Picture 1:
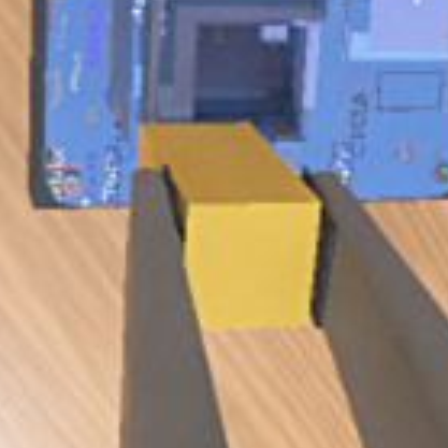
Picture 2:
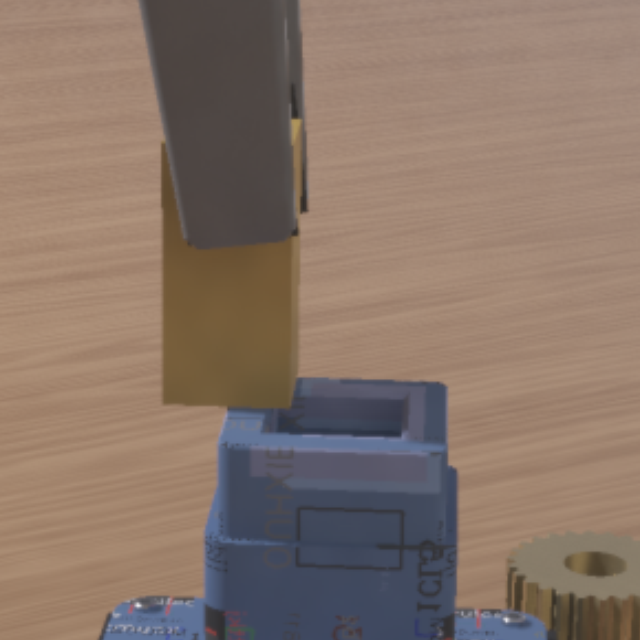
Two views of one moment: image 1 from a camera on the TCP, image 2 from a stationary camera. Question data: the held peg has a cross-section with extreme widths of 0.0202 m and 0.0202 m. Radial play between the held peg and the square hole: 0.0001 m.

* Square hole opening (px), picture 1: x=252, y=82
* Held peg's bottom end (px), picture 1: x=191, y=177
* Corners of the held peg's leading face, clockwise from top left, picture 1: x=139, y=124, x=249, y=123, x=241, y=228, x=134, y=230
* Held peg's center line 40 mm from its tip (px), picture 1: x=246, y=261
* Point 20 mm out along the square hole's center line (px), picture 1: x=283, y=112
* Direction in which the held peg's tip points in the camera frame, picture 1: [-0.06, -0.25, 0.97]
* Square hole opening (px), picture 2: x=337, y=411
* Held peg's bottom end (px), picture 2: x=232, y=386
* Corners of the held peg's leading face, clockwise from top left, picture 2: x=177, y=365, x=298, y=369, x=290, y=408, x=162, y=404
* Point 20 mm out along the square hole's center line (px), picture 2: x=339, y=289
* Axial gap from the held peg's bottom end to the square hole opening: 0.2 mm
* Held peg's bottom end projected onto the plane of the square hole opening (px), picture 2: x=232, y=387
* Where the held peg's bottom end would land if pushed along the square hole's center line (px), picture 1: x=191, y=177
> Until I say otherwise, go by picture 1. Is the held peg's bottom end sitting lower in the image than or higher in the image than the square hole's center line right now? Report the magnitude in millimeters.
Lower, 17.5 mm
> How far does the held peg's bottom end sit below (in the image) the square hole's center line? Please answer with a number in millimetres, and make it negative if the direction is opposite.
17.5
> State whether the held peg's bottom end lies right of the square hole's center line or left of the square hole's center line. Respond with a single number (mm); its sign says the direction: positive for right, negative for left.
-10.4
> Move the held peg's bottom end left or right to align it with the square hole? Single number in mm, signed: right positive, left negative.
10.4
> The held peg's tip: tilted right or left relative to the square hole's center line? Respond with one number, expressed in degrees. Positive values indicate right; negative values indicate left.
0.0
